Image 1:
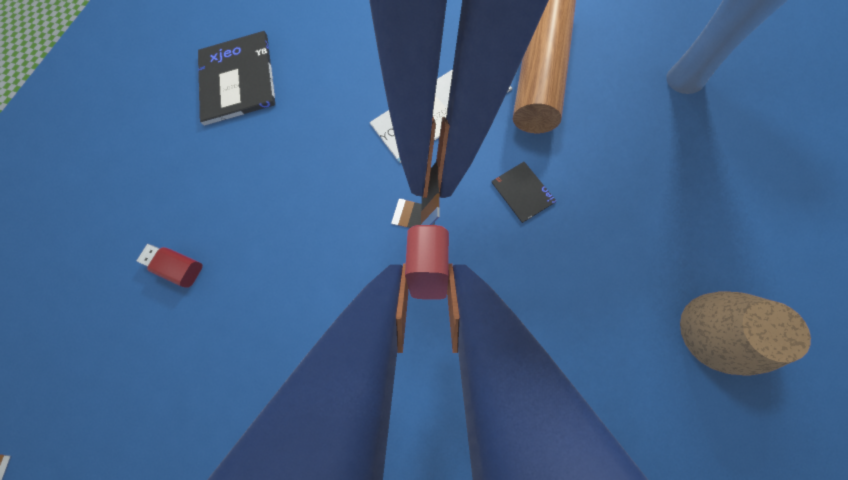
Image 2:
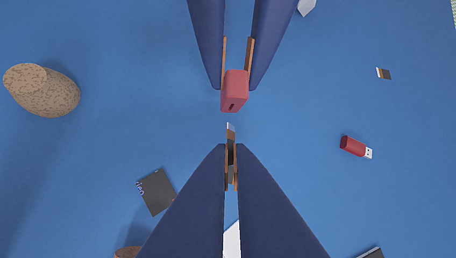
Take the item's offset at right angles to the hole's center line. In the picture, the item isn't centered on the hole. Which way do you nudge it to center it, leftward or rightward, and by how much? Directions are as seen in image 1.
Rightward, 0.7 mm
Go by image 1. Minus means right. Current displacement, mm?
0.7 mm
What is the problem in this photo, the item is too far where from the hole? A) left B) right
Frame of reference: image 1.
A
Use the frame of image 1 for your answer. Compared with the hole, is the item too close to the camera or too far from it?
Too far
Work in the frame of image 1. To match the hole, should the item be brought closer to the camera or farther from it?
Closer
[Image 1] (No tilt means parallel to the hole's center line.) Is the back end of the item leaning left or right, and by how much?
Left, 2°
